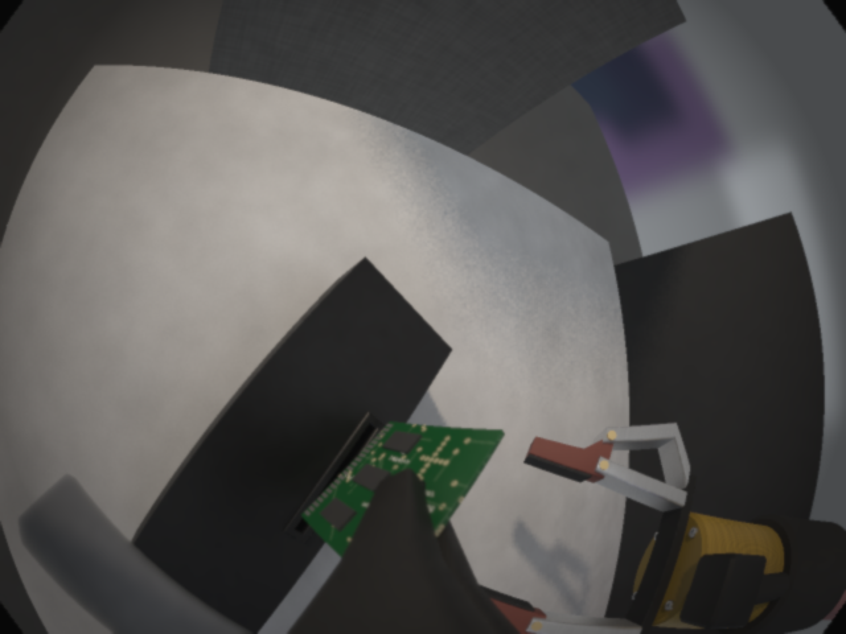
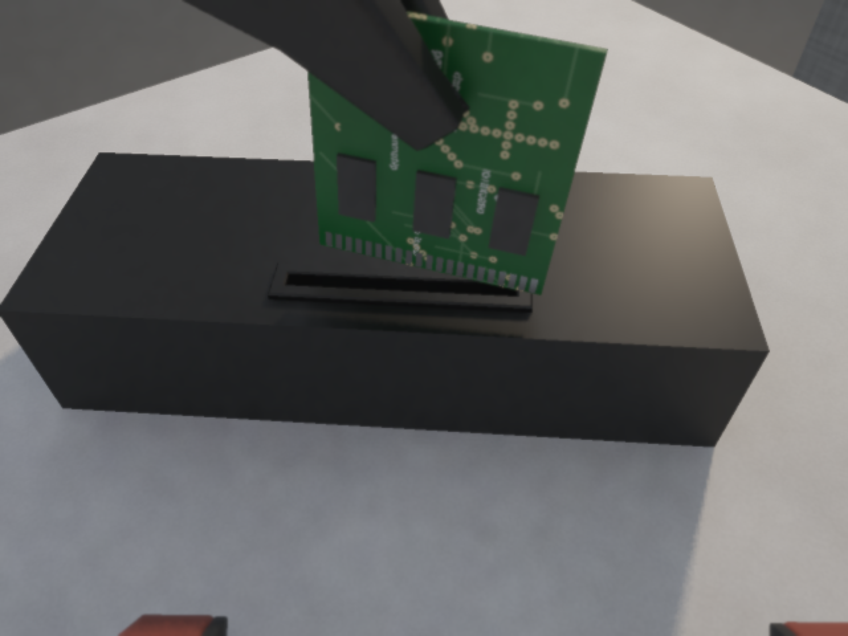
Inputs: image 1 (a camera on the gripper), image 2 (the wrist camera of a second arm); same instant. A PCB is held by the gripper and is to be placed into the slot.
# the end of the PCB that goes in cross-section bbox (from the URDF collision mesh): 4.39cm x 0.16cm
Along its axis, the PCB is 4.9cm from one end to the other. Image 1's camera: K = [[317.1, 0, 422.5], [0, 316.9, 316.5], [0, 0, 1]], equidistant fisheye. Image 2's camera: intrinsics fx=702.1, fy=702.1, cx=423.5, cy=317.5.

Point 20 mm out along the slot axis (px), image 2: (398,203)
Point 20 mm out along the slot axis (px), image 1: (360,498)
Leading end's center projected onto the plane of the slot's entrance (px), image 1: (344,465)
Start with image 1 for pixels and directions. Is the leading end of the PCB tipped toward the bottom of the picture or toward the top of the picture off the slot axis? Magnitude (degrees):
2 degrees down
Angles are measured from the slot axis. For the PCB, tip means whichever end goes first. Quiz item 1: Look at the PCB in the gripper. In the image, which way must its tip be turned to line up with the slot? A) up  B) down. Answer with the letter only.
A
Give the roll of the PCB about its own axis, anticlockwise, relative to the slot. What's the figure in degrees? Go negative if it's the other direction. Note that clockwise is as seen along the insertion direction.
-11
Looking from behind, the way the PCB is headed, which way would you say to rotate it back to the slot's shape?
Counterclockwise.
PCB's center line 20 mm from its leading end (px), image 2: (436,184)
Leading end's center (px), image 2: (429,267)
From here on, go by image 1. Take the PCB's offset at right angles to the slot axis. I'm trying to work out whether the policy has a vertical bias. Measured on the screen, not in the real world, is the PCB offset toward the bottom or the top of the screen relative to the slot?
Top
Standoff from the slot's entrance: 4.2 mm
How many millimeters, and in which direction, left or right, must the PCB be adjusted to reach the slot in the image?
2.9 mm, left
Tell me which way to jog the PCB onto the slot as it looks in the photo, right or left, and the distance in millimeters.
Left, 2.9 millimeters
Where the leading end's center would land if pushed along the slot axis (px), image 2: (429,282)
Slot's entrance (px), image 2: (401,283)
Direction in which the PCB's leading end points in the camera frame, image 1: [-0.61, 0.21, 0.76]
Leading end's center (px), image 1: (348,468)
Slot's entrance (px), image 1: (336,479)
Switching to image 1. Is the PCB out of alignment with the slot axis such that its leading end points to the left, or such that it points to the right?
Left
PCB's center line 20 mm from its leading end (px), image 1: (379,482)
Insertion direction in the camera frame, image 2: [0.00, 0.67, 0.74]
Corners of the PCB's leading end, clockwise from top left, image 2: (324,240), (540,289), (539,295), (321,245)
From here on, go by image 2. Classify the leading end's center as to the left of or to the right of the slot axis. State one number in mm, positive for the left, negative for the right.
-5.5
